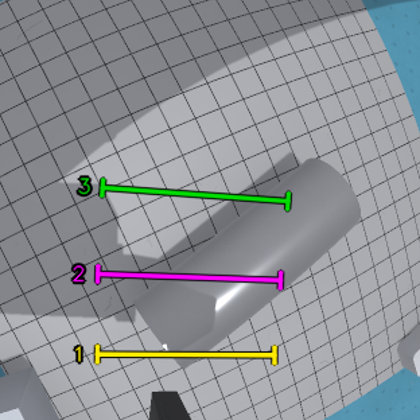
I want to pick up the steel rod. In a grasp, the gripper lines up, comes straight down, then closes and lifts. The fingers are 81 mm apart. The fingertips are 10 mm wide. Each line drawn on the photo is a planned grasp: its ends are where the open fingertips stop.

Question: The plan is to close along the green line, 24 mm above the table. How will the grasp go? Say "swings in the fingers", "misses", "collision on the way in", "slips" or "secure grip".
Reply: collision on the way in
